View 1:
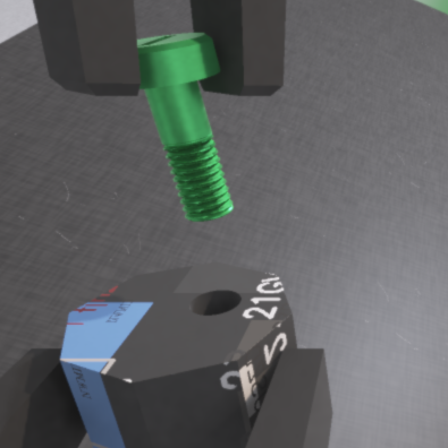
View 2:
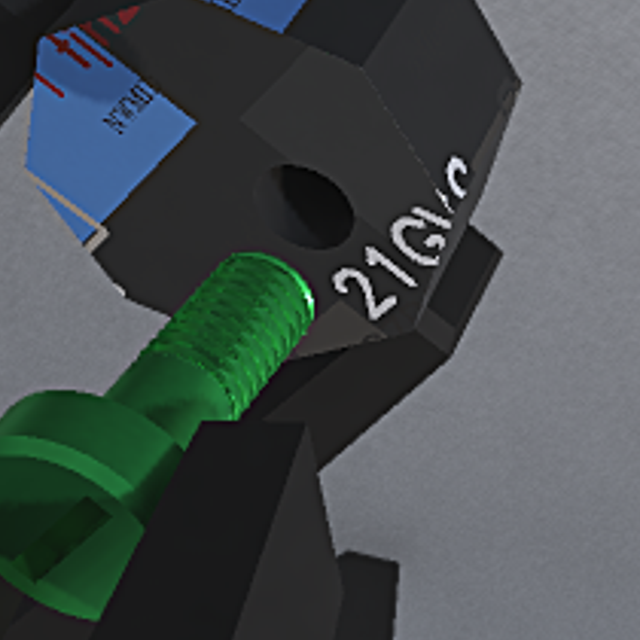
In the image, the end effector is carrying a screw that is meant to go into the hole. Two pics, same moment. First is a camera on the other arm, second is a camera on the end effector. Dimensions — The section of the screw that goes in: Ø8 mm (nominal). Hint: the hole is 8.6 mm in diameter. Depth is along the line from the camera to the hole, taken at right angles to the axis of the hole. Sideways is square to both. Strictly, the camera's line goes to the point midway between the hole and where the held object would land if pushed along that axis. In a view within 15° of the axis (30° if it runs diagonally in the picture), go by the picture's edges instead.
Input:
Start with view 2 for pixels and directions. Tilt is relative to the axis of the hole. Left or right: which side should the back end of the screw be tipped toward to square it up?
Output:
Right
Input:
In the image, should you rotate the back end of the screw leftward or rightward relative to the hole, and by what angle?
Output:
Rightward, 6°
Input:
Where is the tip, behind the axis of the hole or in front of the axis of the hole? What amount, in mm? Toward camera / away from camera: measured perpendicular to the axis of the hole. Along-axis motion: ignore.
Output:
in front, 4.8 mm
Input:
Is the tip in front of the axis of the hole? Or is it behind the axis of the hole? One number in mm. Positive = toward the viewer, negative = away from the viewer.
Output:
4.8
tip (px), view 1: (210, 213)
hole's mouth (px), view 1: (215, 302)
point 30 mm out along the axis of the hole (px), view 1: (178, 130)
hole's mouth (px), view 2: (304, 208)
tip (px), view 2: (267, 292)
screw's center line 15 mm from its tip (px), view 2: (163, 416)
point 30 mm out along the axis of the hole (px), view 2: (140, 465)
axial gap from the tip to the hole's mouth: 14.6 mm
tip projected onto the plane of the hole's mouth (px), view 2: (338, 179)
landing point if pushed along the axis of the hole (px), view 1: (225, 288)
